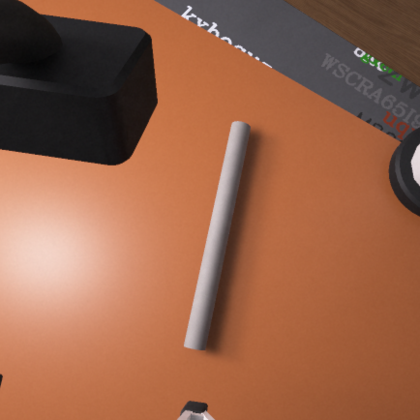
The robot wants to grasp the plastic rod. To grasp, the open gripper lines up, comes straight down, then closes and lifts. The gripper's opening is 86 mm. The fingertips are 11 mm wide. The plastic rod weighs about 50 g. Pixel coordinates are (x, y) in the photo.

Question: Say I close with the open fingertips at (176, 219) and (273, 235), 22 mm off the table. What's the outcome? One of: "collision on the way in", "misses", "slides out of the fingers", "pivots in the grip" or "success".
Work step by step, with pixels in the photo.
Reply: Way in: clear.
Between the pads: nothing. They close 3 mm short of it.
Answer: misses
